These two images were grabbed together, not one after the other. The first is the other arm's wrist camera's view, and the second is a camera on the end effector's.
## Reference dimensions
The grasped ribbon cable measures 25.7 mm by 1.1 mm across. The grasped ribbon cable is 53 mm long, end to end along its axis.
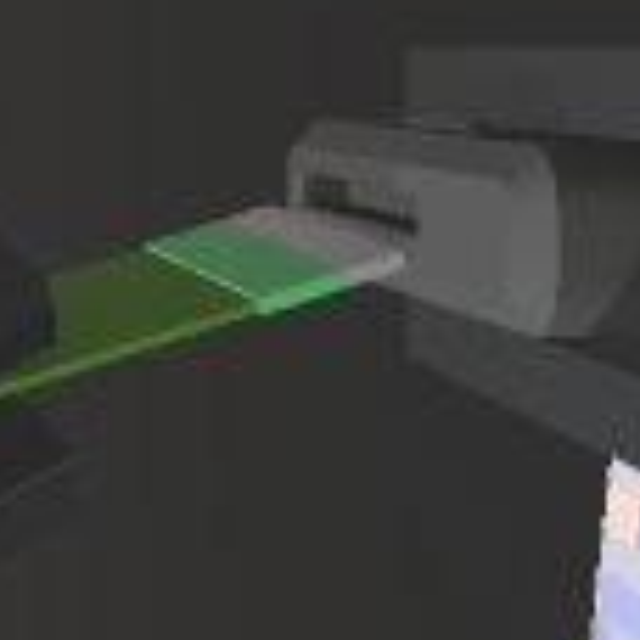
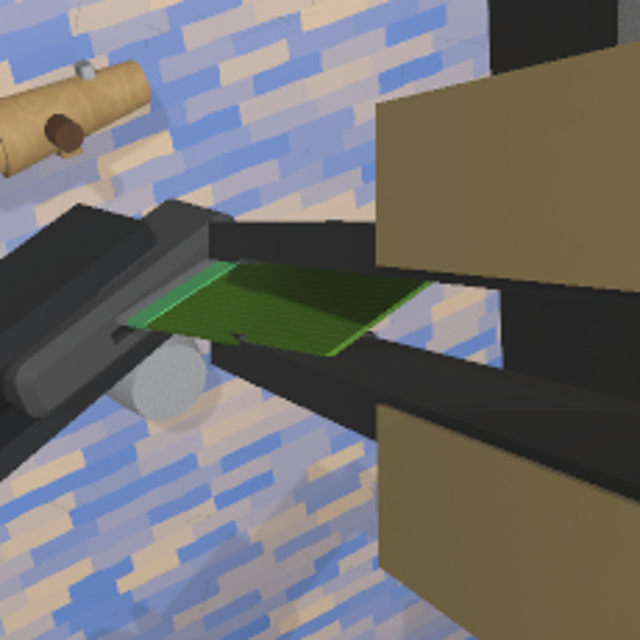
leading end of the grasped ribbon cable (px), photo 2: [177, 281]
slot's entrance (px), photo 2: [173, 293]
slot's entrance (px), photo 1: [351, 199]
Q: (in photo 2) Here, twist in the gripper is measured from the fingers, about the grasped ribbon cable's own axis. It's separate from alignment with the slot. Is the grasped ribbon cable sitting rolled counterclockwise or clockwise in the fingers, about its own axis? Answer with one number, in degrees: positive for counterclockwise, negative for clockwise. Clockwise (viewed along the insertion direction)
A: 27.9
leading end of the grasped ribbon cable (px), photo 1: [332, 234]
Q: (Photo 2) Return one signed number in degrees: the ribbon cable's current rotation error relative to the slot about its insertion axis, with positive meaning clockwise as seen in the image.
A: 3.1
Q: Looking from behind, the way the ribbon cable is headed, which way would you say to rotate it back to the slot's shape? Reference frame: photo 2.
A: Counterclockwise.
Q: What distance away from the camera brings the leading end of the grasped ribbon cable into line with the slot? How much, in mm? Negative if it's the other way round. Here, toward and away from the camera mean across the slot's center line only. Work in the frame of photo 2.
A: 1.4
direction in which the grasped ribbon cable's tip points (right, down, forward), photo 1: [0.93, -0.27, 0.24]
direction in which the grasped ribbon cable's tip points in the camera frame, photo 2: [-0.42, 0.00, 0.91]
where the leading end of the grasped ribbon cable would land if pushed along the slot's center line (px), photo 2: [172, 279]
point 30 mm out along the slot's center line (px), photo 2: [308, 346]
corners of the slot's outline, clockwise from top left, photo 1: [297, 171], [415, 195], [415, 234], [297, 203]
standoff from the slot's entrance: 1.2 mm
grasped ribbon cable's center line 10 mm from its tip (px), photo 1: [198, 276]
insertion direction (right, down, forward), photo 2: [-0.58, -0.19, 0.79]
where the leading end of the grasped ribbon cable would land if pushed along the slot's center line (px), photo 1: [348, 233]
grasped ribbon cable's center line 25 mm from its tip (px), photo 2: [264, 290]
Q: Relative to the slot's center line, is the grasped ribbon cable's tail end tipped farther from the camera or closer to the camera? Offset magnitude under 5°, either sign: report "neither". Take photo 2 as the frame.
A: closer
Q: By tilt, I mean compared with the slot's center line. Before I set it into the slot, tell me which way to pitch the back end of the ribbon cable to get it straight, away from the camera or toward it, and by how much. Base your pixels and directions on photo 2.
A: Away from the camera by 14.2°
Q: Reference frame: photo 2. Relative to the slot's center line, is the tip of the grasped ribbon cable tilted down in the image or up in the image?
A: down
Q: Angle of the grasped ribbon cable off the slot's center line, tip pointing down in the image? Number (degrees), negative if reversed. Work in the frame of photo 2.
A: 7.2
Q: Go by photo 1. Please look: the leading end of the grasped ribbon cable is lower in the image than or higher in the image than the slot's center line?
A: lower
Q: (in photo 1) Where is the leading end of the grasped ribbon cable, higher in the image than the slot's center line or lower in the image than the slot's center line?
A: lower
